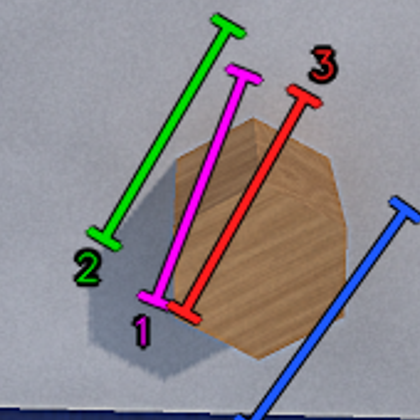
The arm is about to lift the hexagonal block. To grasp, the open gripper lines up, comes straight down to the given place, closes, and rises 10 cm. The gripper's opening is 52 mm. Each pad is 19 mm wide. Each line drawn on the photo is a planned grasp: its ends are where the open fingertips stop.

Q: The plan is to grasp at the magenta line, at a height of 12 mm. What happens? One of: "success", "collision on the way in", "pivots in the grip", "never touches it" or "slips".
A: success
